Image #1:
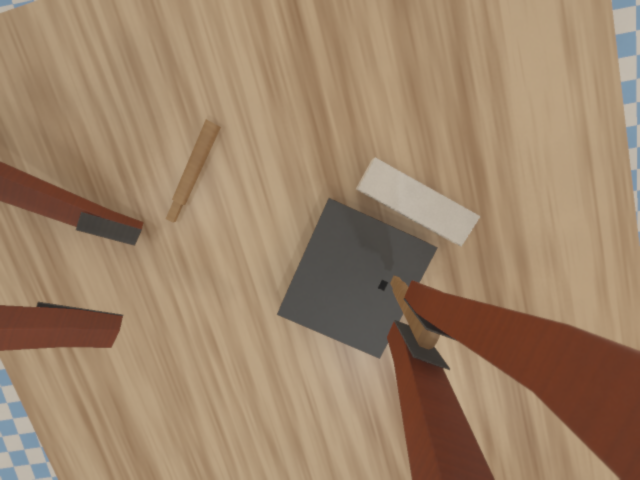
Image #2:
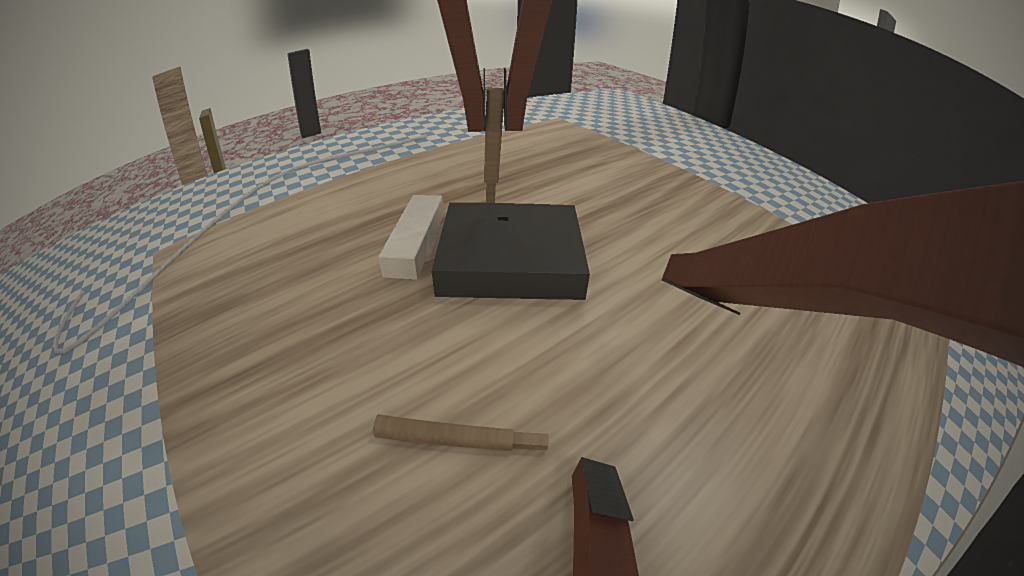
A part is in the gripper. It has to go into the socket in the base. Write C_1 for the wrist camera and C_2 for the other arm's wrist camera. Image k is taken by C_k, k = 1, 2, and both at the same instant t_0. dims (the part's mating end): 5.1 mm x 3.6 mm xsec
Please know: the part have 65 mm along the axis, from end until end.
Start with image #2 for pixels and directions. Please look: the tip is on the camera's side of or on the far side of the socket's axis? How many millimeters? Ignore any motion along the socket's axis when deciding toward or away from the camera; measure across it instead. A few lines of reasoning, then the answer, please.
Image #2: tip at (490, 201), socket at (503, 218)
Image #1: tip at (394, 280), socket at (383, 285)
Let g be the gap along the axis, d the offset away from image #2's camera, and s the offset to the right in image #2
s ≈ -7.4 mm
In image #2 it looks 9.7 mm out along the axis: 0.86 g + 0.51 d + 0.01 s = 9.7
In image #1 it looks 7.1 mm across the axis (right is positive): 0.61 d - 0.79 s = 7.1
Solving: g = 10.1 mm, d = 2.1 mm
Answer: Far side, 2.1 mm
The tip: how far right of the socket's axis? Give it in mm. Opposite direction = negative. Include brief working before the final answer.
Tip at (490, 201), socket at (503, 218)
Gap along the axis ≈ 10.2 mm
Pushed straight in, it lands at (490, 216)
Its miss has a component of 12.7 px left
Scale that way ≈ 1.73 px/mm
Offset = 12.7 / 1.73 = 7.3 mm
Answer: -7.3
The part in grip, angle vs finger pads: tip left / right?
Left
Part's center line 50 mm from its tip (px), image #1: (417, 319)
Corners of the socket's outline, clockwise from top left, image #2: (498, 216), (508, 216), (508, 220), (497, 220)
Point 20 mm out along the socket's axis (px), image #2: (503, 187)
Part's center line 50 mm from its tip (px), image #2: (494, 117)
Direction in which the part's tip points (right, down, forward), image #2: [-0.07, 0.77, 0.64]
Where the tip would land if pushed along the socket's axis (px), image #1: (391, 275)
